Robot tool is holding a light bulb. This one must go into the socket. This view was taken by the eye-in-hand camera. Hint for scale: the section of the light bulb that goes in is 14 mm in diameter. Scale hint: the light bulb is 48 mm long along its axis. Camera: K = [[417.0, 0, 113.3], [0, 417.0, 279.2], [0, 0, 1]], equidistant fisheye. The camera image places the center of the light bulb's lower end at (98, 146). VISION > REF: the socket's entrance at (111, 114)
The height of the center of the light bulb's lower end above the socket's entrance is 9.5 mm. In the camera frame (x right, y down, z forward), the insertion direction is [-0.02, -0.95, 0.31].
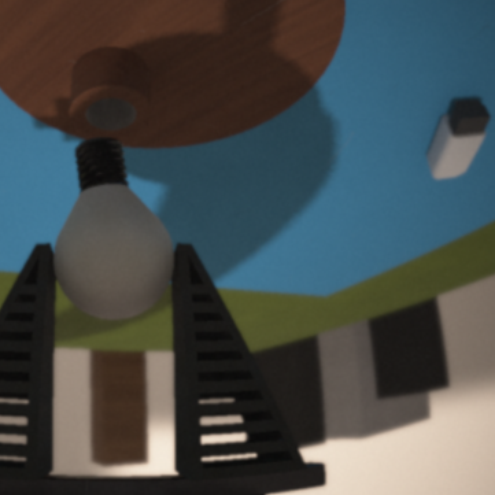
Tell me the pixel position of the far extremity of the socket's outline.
(110, 130)
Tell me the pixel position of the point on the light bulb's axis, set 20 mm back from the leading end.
(107, 214)
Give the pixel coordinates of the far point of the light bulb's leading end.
(98, 156)
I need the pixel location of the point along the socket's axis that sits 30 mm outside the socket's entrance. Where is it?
(112, 205)
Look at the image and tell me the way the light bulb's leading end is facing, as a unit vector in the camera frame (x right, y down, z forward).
[-0.13, -0.99, 0.11]
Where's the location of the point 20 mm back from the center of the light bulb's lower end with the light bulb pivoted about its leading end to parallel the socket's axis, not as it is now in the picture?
(98, 209)
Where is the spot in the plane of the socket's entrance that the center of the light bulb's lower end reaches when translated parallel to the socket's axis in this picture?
(98, 121)
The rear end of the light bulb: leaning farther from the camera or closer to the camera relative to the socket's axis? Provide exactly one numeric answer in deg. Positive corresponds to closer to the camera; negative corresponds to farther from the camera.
-12
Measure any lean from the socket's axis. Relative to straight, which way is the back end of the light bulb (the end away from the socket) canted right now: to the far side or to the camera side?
Far side
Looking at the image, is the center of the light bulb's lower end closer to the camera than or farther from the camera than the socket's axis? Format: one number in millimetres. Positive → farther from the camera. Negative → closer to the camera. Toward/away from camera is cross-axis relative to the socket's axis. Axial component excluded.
3
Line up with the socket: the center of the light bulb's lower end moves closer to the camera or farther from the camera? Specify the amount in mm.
3 mm closer
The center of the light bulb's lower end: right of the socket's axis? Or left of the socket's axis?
Left
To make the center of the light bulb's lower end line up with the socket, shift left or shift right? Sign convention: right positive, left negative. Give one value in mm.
4
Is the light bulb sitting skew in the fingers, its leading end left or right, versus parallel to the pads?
Left
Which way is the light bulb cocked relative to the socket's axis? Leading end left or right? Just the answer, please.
Left
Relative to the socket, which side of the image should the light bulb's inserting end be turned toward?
Right
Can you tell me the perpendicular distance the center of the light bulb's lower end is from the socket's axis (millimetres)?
5
